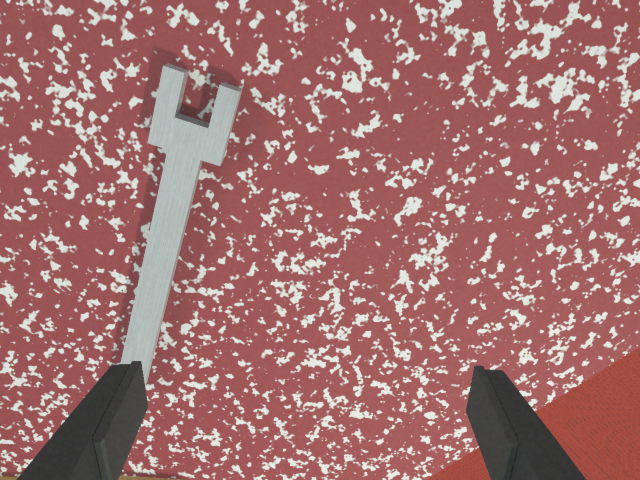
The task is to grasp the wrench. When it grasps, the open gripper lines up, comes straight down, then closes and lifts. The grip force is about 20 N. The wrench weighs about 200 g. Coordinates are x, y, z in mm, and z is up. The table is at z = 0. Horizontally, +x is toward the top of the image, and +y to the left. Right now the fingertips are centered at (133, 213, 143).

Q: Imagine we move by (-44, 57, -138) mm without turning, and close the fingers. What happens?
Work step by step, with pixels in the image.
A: Open fingertips: (127, 265) and (266, 267)
Their height above the table: 6 mm
Way in: clear.
The fingers overlap it by 3 mm from their tips.
Width at the pads: 15 mm
Once gripped, the pads press on it about 5° from head-on.
Weight: about 200 g
Center of mass: (165, 241), 13 mm horizontally from the middle of where it's gripped
The pads can hold that.
Answer: It's held firmly, and lifts cleanly.

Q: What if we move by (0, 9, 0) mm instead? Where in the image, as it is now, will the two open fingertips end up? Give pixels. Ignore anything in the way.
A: (101, 383) and (426, 388)

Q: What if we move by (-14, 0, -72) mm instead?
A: (213, 276) and (408, 279)

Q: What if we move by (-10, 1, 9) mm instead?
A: (132, 452) and (469, 456)

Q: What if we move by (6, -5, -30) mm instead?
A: (196, 285) and (458, 290)
